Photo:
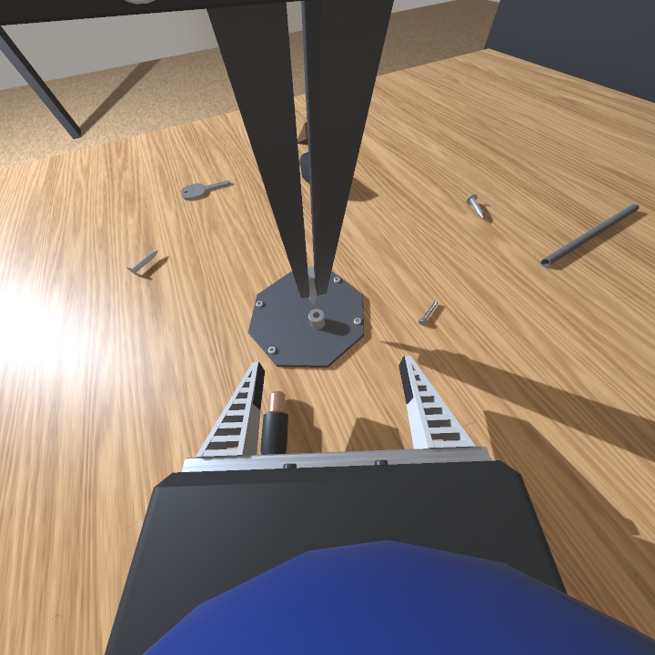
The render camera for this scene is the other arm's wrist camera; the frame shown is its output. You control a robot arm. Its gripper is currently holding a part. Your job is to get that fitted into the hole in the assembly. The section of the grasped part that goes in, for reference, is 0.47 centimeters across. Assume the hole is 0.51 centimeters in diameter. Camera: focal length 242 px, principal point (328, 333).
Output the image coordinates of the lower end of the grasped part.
(313, 304)
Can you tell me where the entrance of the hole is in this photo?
(316, 315)
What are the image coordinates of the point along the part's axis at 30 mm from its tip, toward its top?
(309, 272)
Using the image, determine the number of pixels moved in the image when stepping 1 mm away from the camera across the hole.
1.1
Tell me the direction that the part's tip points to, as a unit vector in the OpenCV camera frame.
[0.03, 0.51, 0.86]
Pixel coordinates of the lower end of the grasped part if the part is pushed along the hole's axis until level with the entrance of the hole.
(315, 314)
